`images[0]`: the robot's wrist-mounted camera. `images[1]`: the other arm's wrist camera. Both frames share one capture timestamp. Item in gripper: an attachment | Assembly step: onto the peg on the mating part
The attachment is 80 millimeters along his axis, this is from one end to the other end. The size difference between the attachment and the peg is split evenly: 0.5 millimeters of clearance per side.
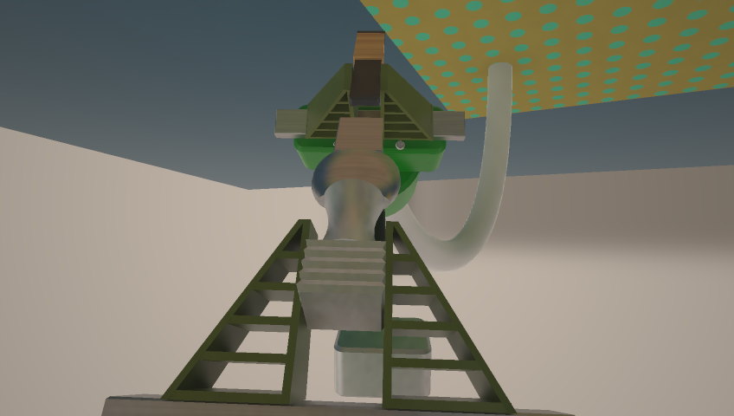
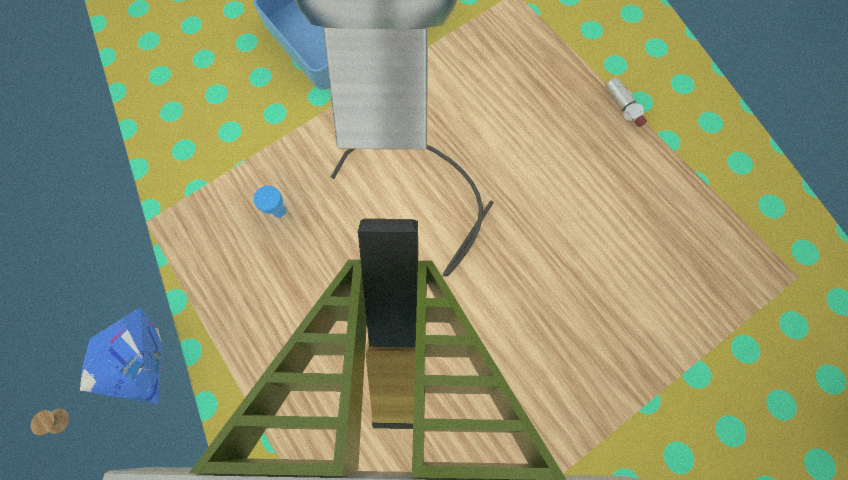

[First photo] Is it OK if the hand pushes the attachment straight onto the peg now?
Yes. It's lined up and straight, so guide it straight on.
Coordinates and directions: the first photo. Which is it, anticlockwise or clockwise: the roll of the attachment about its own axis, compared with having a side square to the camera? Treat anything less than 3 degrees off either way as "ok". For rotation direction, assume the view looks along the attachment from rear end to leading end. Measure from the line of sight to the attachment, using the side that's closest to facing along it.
Anticlockwise
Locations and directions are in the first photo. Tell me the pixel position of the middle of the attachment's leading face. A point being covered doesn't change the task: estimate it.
(361, 126)
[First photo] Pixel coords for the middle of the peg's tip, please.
(364, 102)
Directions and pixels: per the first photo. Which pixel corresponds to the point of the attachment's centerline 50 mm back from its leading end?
(351, 220)
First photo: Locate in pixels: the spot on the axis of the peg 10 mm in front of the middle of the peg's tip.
(362, 115)
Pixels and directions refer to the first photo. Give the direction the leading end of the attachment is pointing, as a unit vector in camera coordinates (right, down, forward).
[0.04, -0.69, 0.72]
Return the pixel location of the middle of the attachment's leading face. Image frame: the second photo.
(383, 140)
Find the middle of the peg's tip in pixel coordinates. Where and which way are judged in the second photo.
(388, 221)
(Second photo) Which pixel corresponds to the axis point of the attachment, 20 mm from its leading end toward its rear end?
(377, 28)
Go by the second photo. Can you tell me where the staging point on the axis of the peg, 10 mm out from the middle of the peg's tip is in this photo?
(385, 179)
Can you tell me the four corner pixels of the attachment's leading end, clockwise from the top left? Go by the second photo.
(344, 131), (427, 132), (426, 150), (336, 149)
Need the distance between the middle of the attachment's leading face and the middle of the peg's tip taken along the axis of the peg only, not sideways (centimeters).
1.84 cm
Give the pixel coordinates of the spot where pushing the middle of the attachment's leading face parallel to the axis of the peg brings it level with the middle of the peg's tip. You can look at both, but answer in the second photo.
(388, 221)
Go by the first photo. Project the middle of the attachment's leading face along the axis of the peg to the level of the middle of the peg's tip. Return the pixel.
(364, 102)
